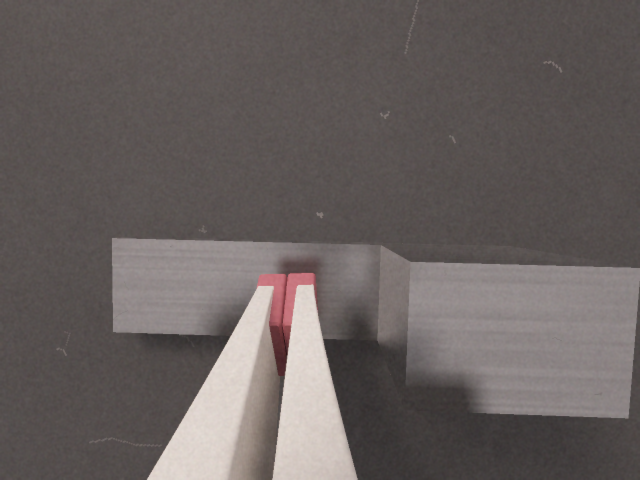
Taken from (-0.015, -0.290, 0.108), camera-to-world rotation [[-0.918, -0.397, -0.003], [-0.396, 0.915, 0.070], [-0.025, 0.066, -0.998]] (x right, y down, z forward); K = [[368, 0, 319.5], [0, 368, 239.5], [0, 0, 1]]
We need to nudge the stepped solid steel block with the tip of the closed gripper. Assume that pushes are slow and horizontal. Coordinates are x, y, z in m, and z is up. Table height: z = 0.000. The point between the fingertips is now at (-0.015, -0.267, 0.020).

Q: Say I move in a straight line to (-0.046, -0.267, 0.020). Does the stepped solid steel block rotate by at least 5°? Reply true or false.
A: true

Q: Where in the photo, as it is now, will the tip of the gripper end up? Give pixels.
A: (405, 352)
